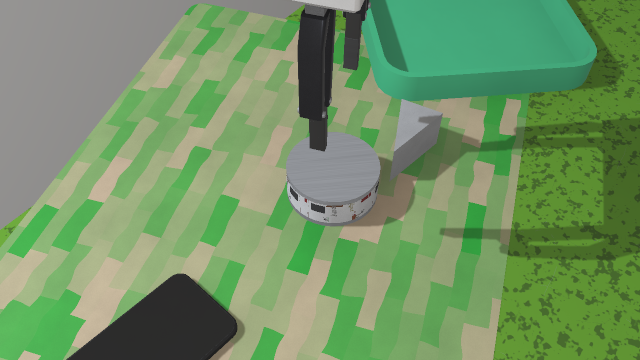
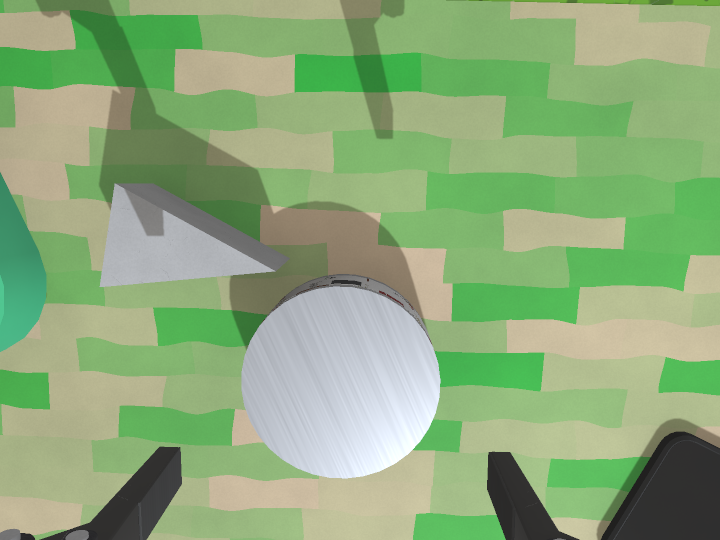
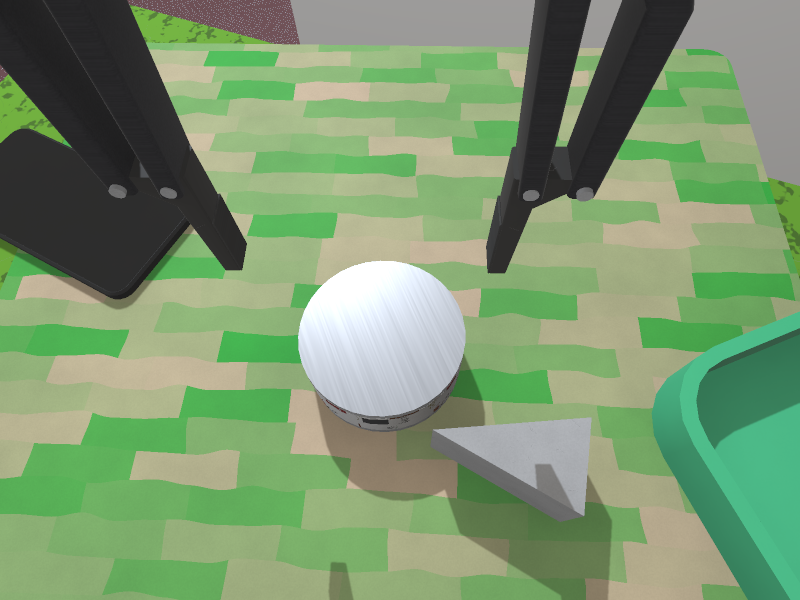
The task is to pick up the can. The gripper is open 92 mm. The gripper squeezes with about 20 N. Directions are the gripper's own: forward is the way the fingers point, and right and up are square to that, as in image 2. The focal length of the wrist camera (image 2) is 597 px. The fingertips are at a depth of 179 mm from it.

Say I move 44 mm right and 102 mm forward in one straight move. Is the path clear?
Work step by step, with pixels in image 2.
Path of the gripper's tip: [333, 468] to [442, 366]
Height above the table: 111 mm to 9 mm
After 83 mm, a finger hits the can at [313, 396].
Answer: No.

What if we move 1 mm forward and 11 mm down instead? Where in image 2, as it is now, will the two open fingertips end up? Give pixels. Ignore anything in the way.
[183, 497] and [485, 503]

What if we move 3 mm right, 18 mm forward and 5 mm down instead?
[208, 454] and [485, 458]

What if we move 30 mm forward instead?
[208, 425] and [471, 429]

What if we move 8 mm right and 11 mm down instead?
[207, 499] and [511, 504]

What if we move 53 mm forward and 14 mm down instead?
[225, 436] and [460, 439]
